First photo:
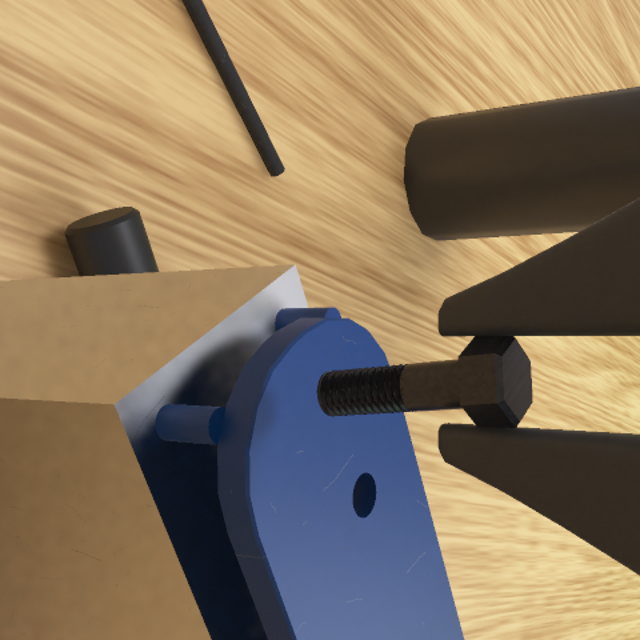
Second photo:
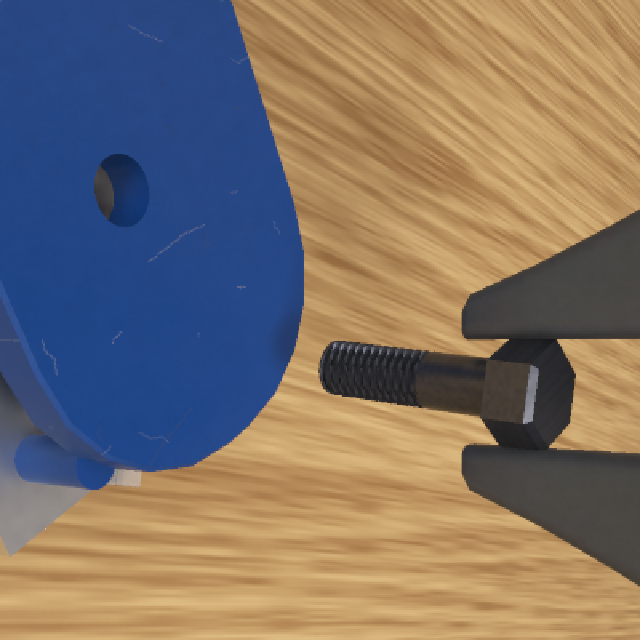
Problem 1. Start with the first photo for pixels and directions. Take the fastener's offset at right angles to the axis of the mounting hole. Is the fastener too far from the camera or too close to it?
Too close to the camera, by 24.4 mm.
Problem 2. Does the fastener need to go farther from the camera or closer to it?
Farther from the camera, by 24.4 mm.
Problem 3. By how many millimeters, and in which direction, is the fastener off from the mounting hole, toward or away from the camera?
24.4 mm toward the camera
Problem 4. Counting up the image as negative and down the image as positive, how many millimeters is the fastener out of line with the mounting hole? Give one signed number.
-13.6 mm
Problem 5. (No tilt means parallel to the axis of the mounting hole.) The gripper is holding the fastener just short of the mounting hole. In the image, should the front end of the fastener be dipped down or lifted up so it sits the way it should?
up
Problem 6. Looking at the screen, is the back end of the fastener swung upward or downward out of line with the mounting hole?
upward
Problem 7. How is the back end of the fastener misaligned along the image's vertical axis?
Tilted up
